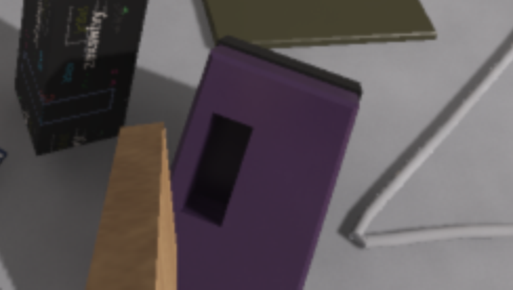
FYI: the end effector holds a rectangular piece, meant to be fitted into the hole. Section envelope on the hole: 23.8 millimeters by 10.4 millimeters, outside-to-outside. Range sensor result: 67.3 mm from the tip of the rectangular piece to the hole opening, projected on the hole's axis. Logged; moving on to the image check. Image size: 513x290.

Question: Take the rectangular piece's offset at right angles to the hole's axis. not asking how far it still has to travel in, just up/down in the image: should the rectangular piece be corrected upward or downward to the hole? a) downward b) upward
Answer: a

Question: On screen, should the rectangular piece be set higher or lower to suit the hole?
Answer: lower

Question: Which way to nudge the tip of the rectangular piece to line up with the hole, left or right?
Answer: Right

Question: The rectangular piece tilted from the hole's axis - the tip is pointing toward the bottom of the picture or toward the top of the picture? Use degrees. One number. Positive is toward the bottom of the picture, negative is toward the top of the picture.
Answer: -6

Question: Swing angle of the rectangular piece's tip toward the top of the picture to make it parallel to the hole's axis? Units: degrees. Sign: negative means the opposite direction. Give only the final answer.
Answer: -6

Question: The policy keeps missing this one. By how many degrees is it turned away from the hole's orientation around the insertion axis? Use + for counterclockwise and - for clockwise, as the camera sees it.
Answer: 25°

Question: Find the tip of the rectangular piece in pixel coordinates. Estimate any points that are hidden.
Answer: (148, 184)

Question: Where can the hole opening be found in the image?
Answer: (216, 169)

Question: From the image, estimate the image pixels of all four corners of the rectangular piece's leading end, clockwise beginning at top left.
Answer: (128, 131), (157, 128), (168, 236), (139, 240)

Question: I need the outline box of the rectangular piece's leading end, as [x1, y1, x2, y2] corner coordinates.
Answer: [128, 128, 168, 240]

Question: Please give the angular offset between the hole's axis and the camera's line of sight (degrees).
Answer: 12°

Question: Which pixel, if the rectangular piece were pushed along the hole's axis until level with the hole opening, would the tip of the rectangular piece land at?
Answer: (198, 130)

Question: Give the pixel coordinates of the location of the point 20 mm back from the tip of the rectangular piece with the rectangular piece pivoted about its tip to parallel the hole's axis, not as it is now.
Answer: (125, 208)

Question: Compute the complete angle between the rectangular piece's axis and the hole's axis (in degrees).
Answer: 11°
